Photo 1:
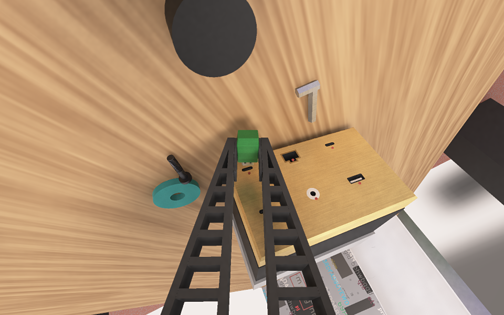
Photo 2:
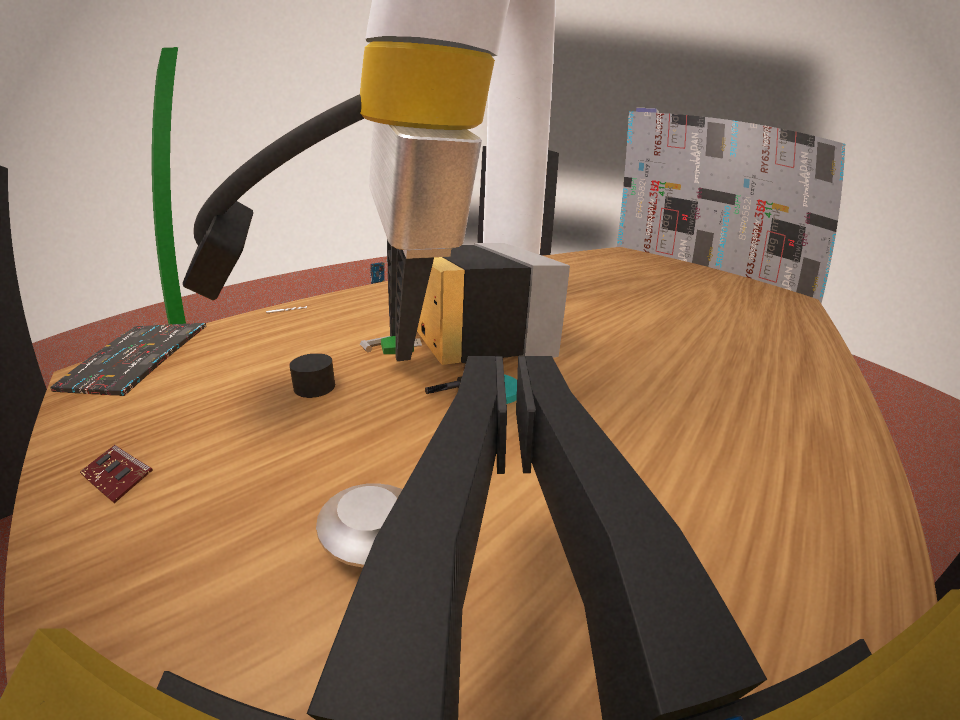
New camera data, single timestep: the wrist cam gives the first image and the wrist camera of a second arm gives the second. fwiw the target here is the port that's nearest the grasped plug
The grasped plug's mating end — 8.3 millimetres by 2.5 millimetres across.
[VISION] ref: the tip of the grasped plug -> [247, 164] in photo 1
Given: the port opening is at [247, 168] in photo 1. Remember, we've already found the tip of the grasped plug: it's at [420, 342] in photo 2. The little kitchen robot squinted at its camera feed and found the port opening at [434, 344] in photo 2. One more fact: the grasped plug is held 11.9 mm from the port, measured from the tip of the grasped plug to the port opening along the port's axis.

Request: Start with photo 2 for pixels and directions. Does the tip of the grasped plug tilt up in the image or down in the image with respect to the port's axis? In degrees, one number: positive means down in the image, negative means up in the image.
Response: 0
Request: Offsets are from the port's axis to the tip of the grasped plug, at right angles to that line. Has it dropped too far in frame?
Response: No
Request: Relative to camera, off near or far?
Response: Near
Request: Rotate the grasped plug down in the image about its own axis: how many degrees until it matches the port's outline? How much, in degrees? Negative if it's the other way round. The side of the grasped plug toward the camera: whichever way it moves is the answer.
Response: -20
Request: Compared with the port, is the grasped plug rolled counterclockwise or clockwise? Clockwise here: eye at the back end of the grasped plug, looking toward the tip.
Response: clockwise
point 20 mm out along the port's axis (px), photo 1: [247, 152]
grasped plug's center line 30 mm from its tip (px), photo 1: [247, 134]
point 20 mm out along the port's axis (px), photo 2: [410, 347]
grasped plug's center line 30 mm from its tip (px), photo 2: [383, 346]
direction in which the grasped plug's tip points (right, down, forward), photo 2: [0.92, -0.11, 0.38]
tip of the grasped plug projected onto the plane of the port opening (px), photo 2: [435, 340]
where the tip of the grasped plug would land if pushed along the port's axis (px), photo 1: [247, 173]
